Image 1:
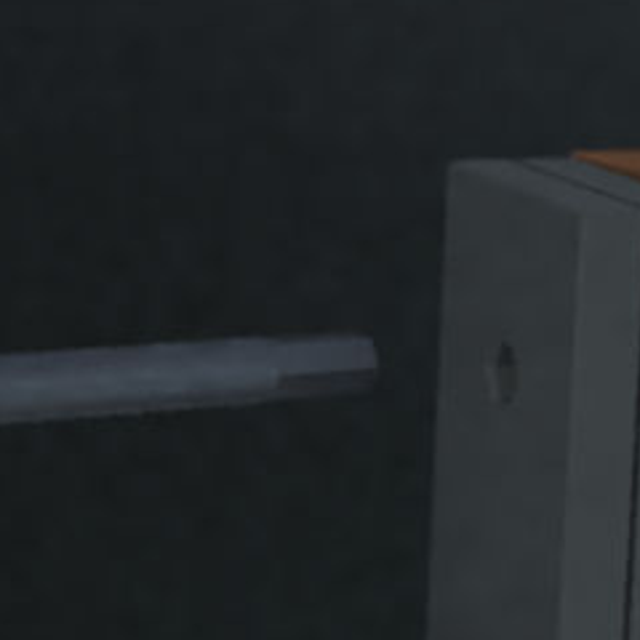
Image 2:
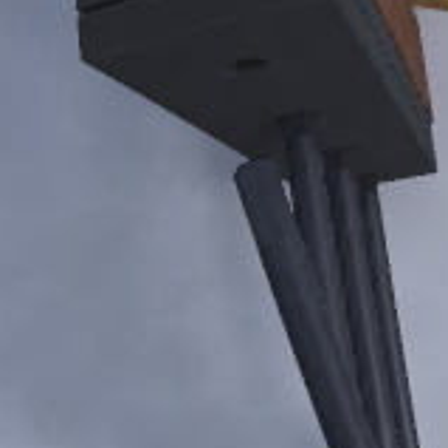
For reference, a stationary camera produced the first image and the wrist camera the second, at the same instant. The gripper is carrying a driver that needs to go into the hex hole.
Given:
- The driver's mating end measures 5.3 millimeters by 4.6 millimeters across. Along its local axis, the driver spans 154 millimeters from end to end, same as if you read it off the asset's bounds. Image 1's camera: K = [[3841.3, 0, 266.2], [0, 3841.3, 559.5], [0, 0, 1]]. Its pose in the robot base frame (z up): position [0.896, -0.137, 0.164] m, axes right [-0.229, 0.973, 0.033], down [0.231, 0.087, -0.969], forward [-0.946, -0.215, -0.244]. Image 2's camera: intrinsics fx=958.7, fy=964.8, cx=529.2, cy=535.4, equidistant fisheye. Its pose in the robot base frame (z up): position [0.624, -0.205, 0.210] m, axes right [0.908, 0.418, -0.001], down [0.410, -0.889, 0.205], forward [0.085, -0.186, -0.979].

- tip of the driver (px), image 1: (364, 361)
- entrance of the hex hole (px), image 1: (501, 373)
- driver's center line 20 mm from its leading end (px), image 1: (156, 377)
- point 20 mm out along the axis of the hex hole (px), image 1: (281, 382)
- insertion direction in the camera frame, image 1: [0.94, -0.05, 0.34]
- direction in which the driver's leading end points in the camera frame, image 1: [0.86, -0.09, 0.51]
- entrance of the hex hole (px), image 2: (243, 67)
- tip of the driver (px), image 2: (252, 164)
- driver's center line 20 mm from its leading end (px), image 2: (307, 323)
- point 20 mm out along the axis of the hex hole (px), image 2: (264, 227)
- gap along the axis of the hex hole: 12.6 mm
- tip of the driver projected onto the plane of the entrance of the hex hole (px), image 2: (239, 64)
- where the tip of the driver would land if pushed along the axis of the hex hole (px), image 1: (502, 356)

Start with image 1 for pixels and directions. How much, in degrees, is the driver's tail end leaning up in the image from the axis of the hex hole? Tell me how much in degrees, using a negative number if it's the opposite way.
-2

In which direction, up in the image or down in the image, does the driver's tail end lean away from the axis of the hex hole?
down

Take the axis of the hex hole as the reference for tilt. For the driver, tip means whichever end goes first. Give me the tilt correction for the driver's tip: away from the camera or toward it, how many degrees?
Toward the camera, 10°

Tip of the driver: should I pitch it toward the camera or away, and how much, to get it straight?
Toward, 10°
